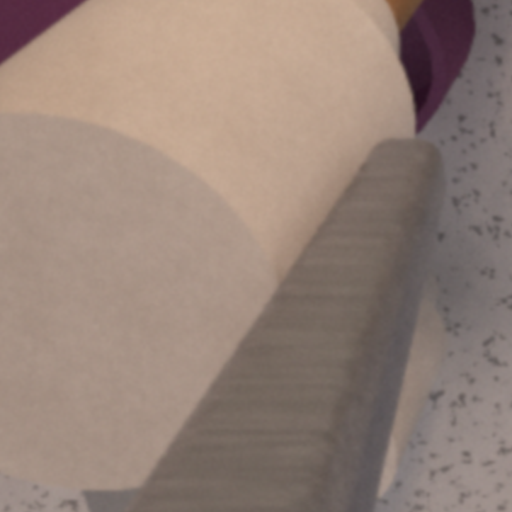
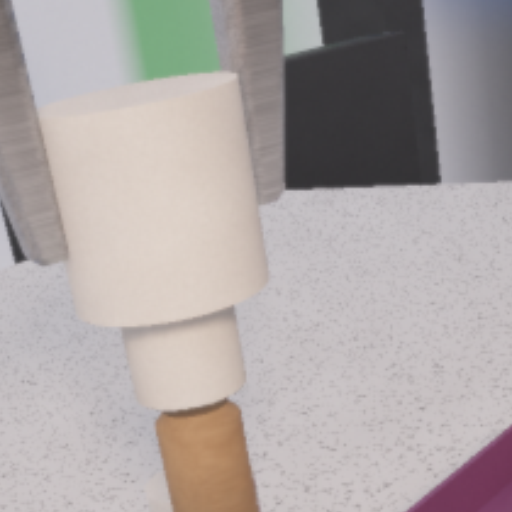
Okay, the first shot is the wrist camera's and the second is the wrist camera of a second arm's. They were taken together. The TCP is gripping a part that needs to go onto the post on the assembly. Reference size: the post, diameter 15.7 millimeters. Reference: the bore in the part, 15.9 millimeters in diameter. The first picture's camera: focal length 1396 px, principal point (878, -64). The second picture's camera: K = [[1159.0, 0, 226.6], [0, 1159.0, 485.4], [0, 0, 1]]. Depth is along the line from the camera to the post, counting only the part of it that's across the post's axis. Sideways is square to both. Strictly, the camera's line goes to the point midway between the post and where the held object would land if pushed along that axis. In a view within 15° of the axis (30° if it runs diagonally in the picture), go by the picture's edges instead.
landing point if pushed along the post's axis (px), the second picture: (194, 406)
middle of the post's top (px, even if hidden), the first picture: (318, 22)
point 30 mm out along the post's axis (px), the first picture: (195, 167)
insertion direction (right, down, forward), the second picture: [0.17, 0.91, 0.38]
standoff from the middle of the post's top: 3 mm
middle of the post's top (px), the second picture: (195, 405)
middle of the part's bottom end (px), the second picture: (191, 388)
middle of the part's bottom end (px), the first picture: (307, 35)
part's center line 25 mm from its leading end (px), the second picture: (164, 250)
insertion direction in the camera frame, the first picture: [0.00, -0.39, 0.92]
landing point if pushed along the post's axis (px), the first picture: (319, 22)
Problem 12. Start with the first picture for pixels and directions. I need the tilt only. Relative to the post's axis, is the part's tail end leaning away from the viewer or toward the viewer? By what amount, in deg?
toward, 2.5 degrees
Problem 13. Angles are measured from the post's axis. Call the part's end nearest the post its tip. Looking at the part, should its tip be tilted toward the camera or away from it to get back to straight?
toward
